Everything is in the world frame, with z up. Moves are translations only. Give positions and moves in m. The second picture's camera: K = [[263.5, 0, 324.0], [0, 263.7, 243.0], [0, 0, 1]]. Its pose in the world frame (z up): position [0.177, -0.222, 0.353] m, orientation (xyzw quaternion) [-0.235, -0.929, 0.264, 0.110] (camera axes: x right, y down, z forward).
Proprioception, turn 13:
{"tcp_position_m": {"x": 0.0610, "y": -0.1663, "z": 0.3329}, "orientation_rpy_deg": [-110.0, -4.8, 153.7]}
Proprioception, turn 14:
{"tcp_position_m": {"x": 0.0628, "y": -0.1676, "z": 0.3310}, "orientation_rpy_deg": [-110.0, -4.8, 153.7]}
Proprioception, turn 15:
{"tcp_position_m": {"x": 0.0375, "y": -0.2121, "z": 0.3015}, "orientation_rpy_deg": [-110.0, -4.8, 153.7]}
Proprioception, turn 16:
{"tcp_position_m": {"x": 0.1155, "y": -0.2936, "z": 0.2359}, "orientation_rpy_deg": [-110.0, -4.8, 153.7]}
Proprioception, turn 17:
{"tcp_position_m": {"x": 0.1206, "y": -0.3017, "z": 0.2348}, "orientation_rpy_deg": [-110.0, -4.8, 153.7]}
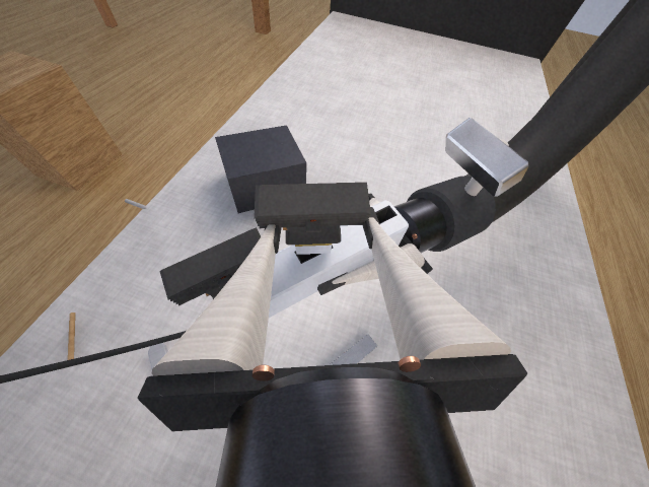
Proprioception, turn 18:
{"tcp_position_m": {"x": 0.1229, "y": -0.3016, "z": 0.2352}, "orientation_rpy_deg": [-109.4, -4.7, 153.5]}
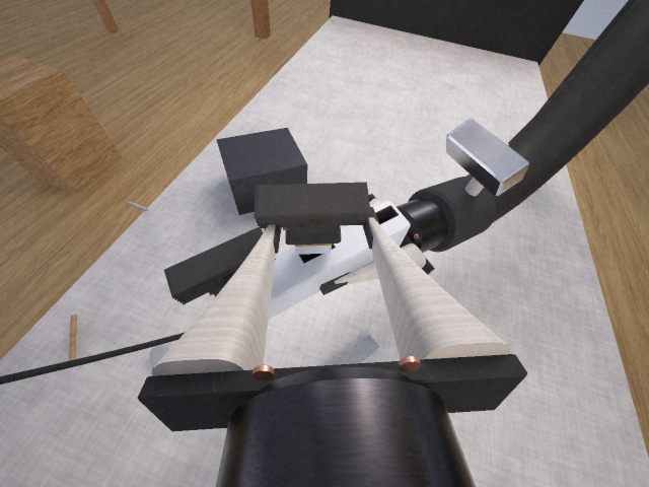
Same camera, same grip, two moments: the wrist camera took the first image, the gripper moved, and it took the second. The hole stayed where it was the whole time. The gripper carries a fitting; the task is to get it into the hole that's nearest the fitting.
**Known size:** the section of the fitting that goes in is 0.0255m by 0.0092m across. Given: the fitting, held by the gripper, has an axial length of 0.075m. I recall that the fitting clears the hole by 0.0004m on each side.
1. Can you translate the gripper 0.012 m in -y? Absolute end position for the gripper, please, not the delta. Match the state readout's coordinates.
{"x": 0.1229, "y": -0.3136, "z": 0.2352}
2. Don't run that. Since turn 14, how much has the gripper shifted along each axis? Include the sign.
{"x": 0.0601, "y": -0.1340, "z": -0.0958}
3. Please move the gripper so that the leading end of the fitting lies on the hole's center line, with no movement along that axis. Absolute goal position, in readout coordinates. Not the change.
{"x": 0.1208, "y": -0.3010, "z": 0.2354}
